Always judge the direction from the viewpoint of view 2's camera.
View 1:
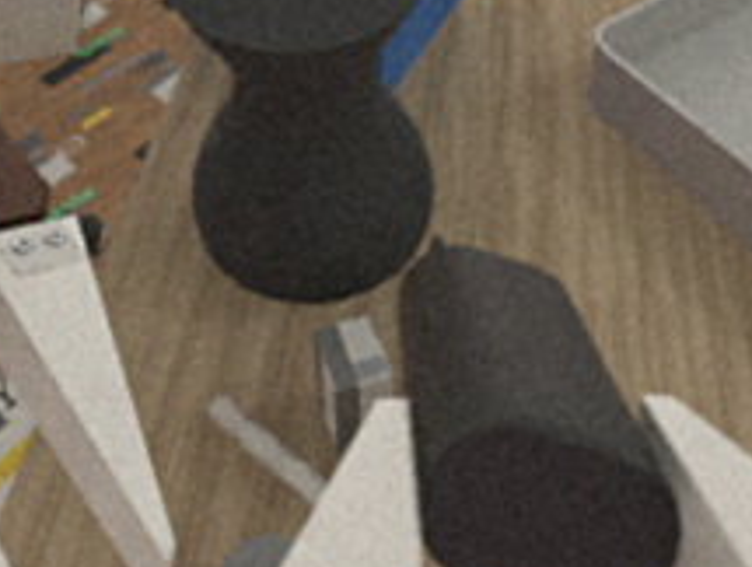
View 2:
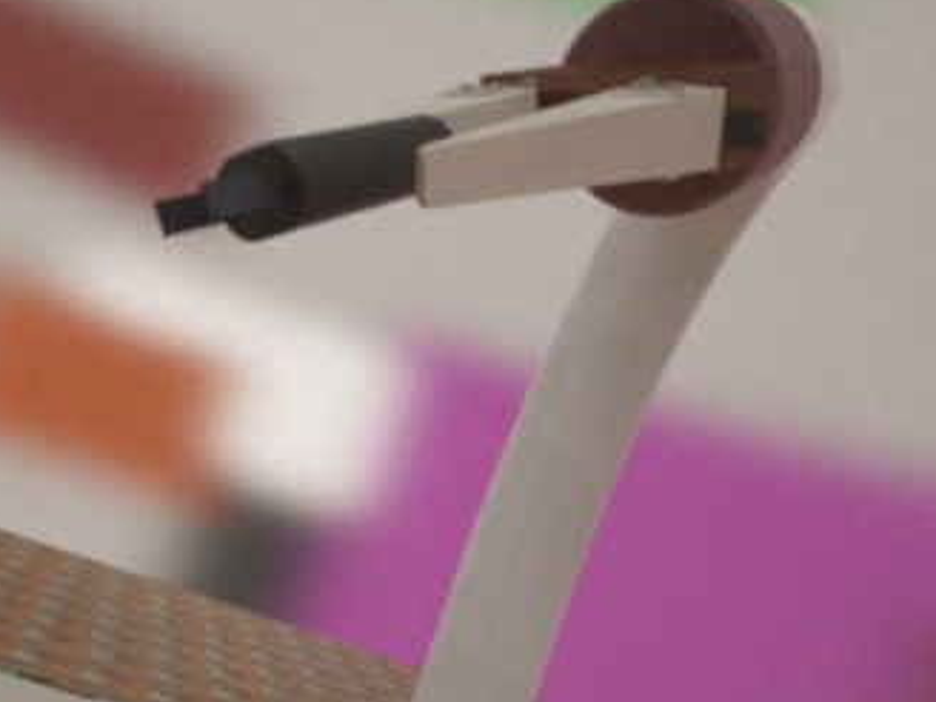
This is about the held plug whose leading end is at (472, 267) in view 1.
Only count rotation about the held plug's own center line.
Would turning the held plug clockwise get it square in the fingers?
Yes
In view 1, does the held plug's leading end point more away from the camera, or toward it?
Away
